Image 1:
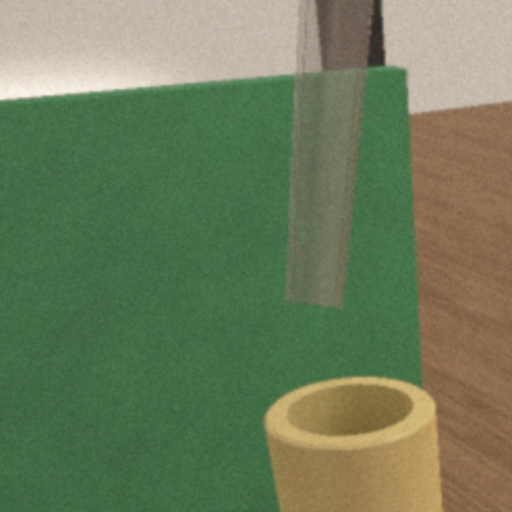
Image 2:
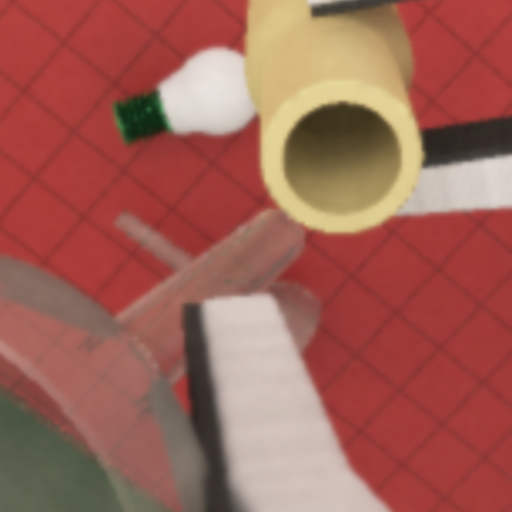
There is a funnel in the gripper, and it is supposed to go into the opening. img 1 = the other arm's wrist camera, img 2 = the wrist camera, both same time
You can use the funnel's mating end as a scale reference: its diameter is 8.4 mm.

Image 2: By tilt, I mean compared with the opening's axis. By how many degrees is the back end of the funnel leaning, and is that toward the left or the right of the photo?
19°, toward the left.
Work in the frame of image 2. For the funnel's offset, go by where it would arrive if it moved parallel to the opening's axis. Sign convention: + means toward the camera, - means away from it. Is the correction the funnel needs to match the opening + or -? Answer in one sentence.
The correction is +.
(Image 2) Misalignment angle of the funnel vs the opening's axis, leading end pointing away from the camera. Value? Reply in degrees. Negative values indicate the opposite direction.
7
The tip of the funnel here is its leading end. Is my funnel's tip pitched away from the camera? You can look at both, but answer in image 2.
Yes.
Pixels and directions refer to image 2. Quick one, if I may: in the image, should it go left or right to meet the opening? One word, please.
right
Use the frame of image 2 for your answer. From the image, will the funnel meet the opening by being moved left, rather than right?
No
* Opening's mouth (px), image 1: [350, 408]
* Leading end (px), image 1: [313, 304]
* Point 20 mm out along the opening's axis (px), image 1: [329, 235]
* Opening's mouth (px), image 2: [341, 159]
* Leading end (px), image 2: [277, 236]
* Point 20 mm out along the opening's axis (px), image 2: [351, 221]
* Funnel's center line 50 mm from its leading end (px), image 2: [81, 404]
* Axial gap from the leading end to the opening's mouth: 10 mm
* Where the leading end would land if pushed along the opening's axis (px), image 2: [277, 205]
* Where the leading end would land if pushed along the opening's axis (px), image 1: [324, 380]
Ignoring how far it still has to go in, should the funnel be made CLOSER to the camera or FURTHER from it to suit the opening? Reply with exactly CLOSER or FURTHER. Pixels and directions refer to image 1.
CLOSER
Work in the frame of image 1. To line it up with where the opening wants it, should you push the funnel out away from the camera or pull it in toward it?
Pull in
